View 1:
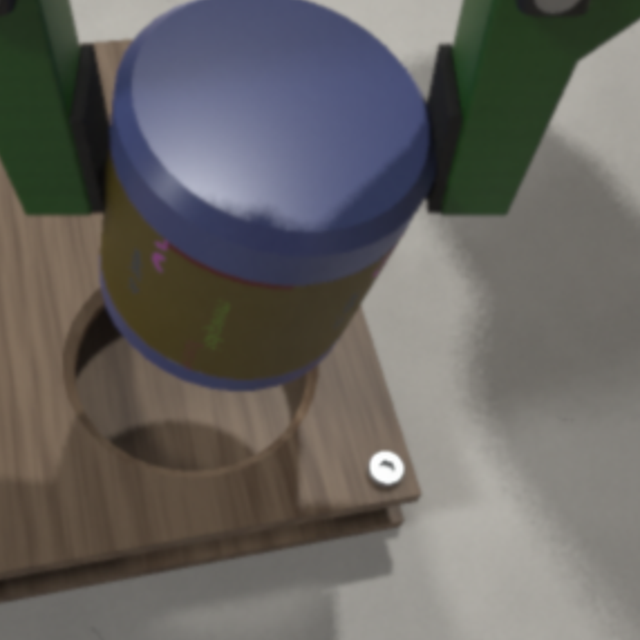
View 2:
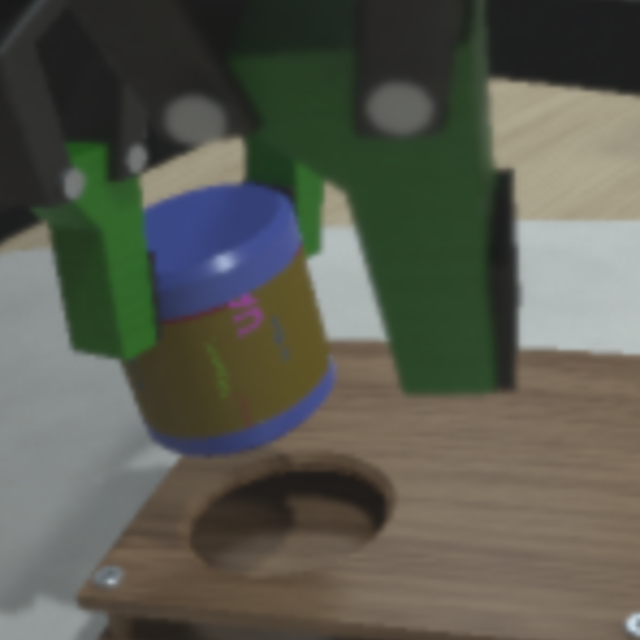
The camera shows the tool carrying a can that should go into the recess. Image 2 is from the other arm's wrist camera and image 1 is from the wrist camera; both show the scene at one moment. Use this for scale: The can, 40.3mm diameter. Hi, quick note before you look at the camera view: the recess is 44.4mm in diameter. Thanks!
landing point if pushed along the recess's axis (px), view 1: (219, 371)
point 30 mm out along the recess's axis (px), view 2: (265, 388)
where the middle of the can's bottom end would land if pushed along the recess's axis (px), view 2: (263, 520)
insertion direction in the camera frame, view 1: [-0.09, 0.46, 0.88]
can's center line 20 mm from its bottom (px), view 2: (215, 319)
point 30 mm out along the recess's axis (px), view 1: (194, 264)
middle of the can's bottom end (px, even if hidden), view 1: (226, 282)
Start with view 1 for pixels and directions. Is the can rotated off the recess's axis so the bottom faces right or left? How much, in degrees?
7 degrees left
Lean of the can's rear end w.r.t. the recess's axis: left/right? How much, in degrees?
7 degrees right
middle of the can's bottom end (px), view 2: (242, 402)
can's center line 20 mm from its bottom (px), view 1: (251, 207)
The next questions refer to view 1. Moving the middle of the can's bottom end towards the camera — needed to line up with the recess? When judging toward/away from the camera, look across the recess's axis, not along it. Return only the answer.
no
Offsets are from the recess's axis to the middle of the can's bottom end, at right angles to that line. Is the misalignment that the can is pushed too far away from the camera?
No
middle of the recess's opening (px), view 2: (286, 509)
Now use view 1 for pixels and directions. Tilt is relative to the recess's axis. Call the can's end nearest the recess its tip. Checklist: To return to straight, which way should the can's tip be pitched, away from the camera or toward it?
The tip should be pitched 3° toward the camera.
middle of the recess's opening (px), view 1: (192, 359)
